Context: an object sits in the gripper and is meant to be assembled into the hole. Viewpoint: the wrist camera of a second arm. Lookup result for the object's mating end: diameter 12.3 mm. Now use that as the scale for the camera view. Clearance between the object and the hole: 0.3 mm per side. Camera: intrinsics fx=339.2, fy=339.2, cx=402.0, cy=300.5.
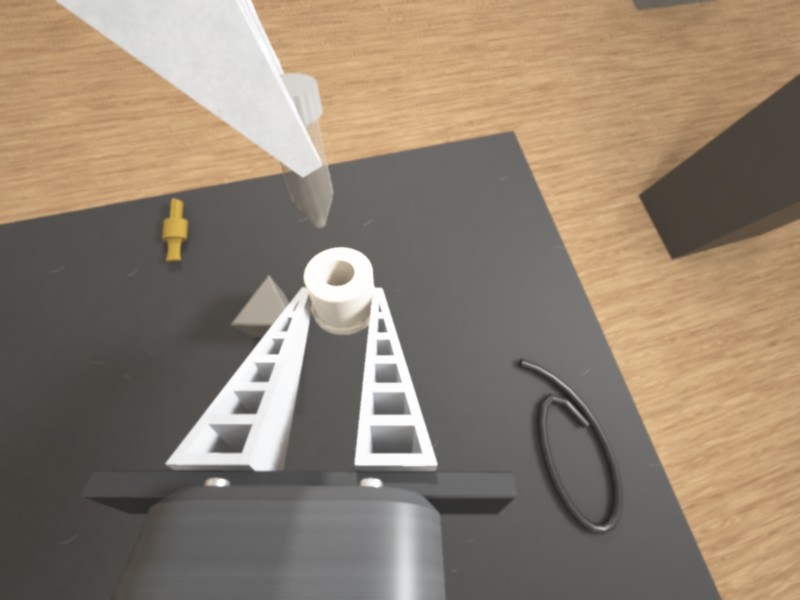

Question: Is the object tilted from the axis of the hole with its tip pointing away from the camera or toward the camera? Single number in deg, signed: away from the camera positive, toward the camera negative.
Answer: -6
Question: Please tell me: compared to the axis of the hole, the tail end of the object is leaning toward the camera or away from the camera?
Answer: Away
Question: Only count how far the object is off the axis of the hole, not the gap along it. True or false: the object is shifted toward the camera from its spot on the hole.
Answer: False
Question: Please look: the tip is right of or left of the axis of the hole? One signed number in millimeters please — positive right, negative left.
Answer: -2
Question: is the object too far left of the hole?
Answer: yes
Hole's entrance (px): (338, 272)
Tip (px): (320, 224)
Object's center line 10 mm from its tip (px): (313, 198)
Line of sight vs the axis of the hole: 39°
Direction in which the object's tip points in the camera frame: [0.02, 0.62, 0.78]
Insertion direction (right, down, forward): [-0.02, 0.54, 0.84]
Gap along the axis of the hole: 22 mm
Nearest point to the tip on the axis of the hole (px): (328, 230)
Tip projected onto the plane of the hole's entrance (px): (331, 267)
